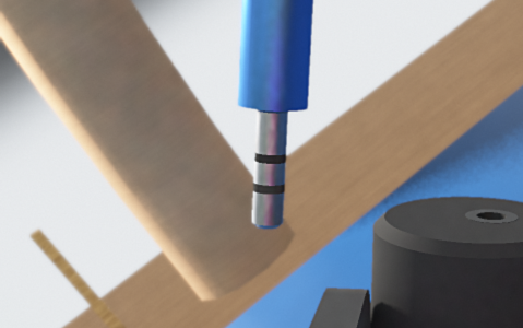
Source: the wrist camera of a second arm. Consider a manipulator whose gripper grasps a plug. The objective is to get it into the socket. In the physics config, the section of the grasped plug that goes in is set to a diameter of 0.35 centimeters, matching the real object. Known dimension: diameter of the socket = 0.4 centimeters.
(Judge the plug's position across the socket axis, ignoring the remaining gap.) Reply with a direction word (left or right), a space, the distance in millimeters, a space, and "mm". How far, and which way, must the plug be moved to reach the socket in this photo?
right 27.3 mm

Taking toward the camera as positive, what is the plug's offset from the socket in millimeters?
12.1 mm

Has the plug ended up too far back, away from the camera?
No

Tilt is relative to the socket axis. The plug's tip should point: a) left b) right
b
